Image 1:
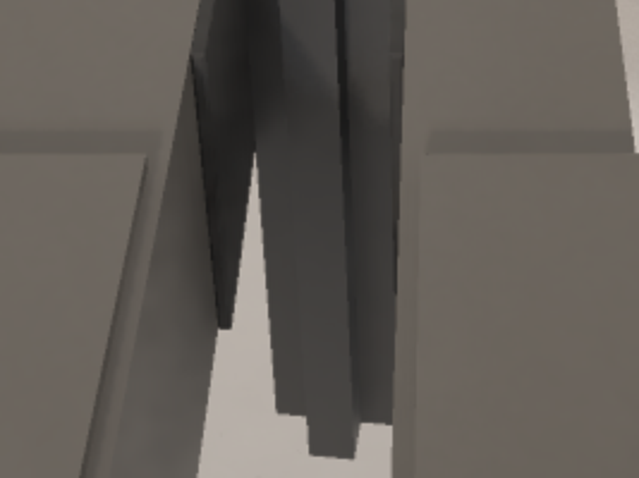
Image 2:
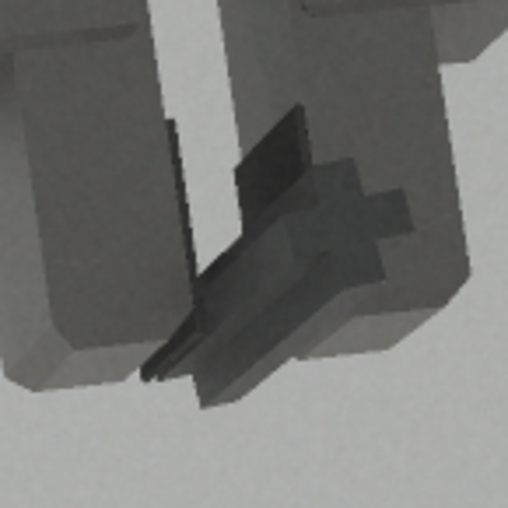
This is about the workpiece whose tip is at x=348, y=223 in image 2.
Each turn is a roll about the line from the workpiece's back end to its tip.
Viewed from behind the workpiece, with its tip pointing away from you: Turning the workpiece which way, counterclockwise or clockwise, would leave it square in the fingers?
counterclockwise

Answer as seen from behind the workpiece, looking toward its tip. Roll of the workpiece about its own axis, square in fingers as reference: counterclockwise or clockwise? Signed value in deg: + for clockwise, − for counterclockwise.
+6

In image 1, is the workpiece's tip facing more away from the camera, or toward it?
away

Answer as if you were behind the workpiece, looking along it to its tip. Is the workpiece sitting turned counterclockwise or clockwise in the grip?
clockwise

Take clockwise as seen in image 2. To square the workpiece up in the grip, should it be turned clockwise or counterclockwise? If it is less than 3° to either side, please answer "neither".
clockwise
